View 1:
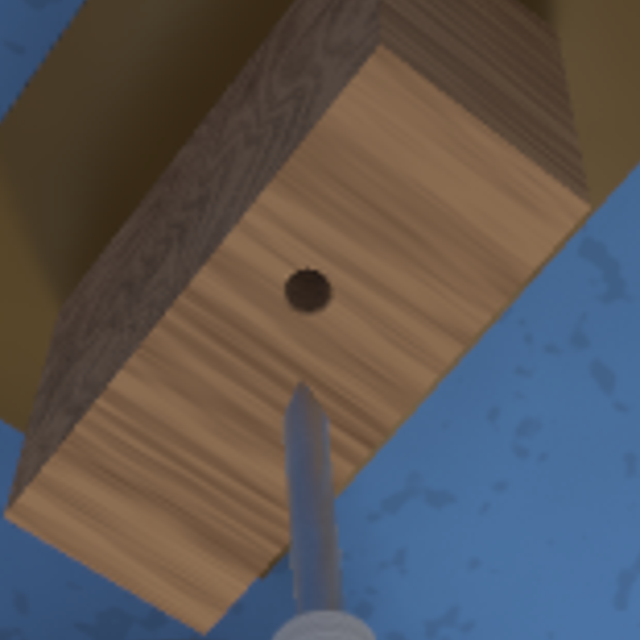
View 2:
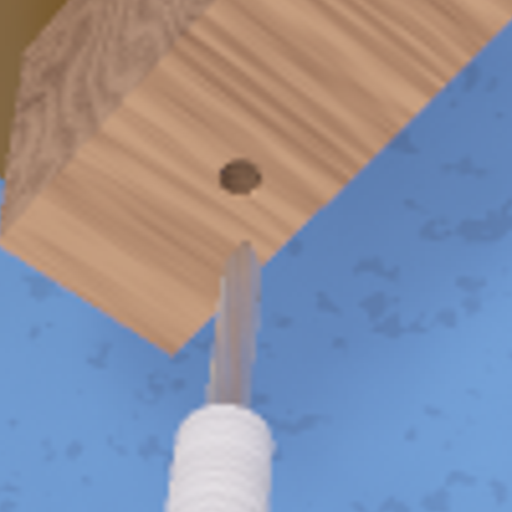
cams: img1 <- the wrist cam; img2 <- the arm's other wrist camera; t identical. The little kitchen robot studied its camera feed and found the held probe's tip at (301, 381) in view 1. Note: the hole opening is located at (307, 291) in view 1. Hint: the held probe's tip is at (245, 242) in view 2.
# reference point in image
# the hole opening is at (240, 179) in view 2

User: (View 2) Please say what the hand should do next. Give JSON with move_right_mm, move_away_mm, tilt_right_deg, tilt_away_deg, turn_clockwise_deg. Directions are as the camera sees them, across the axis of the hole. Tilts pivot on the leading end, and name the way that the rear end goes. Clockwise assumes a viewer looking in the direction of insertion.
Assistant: {"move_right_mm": -0.3, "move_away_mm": 1.7, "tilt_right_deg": 4, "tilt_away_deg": 5, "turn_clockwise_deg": 0}
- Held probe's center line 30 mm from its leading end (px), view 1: (316, 566)
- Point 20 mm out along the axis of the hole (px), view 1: (302, 383)
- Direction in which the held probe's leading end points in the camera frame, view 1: [-0.12, -0.67, 0.73]
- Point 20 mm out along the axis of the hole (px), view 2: (243, 269)
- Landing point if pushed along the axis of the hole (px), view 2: (242, 167)
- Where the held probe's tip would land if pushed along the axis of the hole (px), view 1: (306, 305)
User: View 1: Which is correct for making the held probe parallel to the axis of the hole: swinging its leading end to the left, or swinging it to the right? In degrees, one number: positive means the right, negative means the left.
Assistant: 5
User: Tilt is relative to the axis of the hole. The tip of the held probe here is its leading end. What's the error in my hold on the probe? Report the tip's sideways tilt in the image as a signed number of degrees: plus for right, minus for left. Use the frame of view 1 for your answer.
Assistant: -5°
